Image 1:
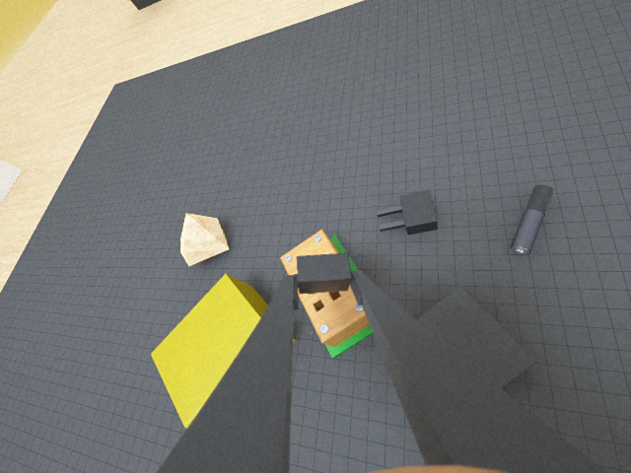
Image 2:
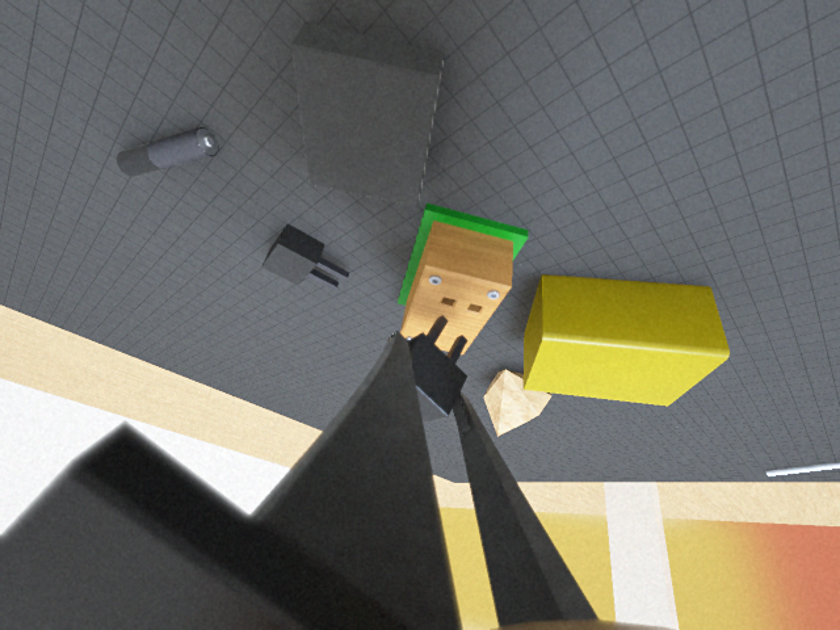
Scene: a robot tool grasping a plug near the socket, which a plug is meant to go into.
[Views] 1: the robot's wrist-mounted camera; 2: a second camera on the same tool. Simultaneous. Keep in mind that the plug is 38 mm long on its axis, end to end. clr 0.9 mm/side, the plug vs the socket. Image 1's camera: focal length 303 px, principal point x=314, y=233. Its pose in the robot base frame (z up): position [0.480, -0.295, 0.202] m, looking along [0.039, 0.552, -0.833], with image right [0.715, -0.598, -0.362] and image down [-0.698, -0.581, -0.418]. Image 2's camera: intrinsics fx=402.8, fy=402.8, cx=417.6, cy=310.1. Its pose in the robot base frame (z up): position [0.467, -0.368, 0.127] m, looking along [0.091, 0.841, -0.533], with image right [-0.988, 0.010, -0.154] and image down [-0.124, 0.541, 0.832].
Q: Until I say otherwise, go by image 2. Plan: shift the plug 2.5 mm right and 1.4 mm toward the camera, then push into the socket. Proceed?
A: Not yet. Tilt the plug's tail end 17 deg right and 14 deg away from the camera, pivoting on its leading end. Twist it 24 deg counterclockwise, as seen from its tail end. Then make that move, and slide it straight in.
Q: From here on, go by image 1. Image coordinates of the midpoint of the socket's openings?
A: x=326, y=299
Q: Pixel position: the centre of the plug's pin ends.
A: x=321, y=290
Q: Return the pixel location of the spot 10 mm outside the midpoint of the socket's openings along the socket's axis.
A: x=320, y=295
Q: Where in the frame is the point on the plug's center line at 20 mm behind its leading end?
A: x=322, y=279
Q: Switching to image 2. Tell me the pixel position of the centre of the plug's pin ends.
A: x=452, y=329
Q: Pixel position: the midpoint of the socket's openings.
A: x=461, y=306
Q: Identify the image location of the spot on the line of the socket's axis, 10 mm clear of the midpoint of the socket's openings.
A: x=459, y=325
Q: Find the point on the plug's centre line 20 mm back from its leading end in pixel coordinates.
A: x=433, y=362
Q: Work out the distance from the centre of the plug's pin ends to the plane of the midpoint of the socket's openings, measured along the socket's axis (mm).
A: 11.2
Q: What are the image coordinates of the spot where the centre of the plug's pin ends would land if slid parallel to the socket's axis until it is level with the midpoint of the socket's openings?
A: x=455, y=307
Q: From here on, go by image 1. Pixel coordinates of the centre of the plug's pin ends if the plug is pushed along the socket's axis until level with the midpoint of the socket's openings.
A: x=328, y=295
